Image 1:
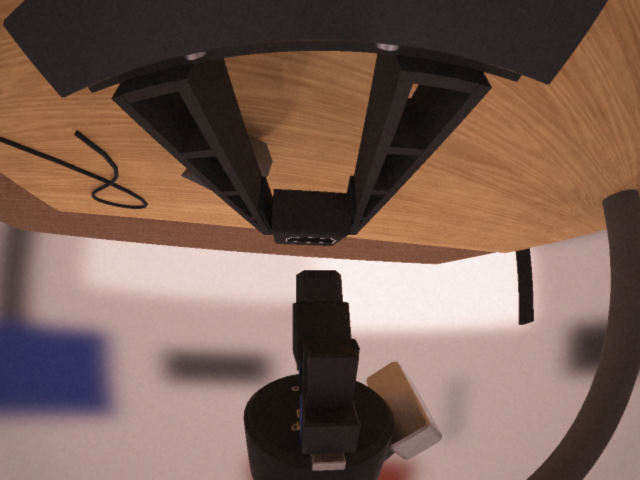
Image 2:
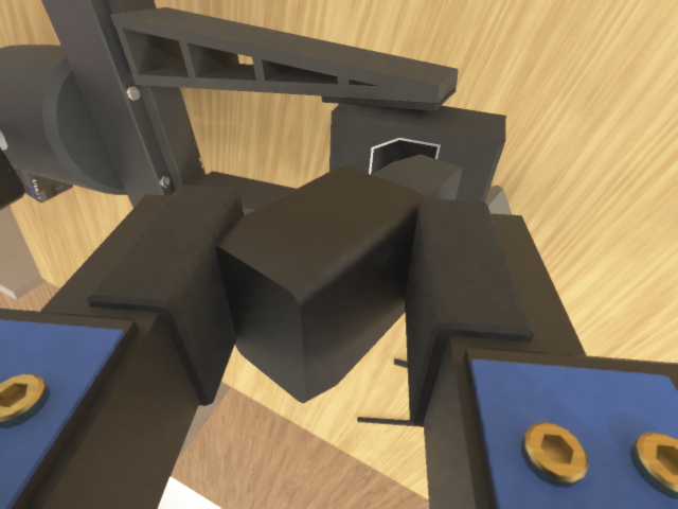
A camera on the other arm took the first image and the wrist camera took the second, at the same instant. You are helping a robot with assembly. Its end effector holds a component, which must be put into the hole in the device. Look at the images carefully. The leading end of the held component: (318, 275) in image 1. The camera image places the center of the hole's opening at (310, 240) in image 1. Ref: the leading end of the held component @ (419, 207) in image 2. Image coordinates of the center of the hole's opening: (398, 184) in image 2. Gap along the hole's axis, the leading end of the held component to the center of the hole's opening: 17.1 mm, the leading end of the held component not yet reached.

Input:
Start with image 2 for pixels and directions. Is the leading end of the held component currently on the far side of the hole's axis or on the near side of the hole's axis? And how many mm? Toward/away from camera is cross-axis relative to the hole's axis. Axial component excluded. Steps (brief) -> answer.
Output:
Image 2: tip at (419, 207), hole at (398, 184)
Image 1: tip at (318, 275), hole at (310, 240)
Let g be the gap along the axis, d the offset away from image 2's camera, and s the offset to the right in image 2
s ≈ 6.4 mm
In image 2 it looks 2.7 mm out along the axis: 0.49 g + 0.87 d - 0.05 s = 2.7
In image 1 it looks 18.0 mm out along the axis: 0.99 g - 0.04 d + 0.14 s = 18.0
Solving: g = 17.0 mm, d = -6.1 mm
Final answer: 6.1 mm to the near side

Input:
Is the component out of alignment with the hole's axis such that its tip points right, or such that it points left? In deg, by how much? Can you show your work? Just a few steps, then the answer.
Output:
Tip at (419, 207)
30 mm back along its center line: (328, 277)
If it were straight, that would be at (386, 303)
The difference has a component of 63.8 px left
At about 6.2 px/mm, that's 63.8 / 6.2 = 10.3 mm
Its tail end leans asin(10.3 / 30) = 20° that way, so its tip points right
Final answer: 20 deg right

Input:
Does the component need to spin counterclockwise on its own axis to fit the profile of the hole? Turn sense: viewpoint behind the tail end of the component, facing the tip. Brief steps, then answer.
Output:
Across its tip, its midline runs from (389, 195) to (451, 219)
Matched to the hole, that would run from (389, 194) to (450, 220)
So it's rolled about 2° counterclockwise
Final answer: no
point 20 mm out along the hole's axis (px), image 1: (309, 281)
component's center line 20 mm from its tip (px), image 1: (319, 313)
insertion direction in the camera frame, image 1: [0.02, -0.99, 0.14]
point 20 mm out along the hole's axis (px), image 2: (379, 225)
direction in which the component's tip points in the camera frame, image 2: [0.63, -0.47, 0.62]
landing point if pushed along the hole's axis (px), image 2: (431, 172)
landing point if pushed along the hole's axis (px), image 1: (319, 242)

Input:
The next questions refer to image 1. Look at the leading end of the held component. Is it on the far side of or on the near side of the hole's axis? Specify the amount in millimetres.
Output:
7.9 mm to the far side
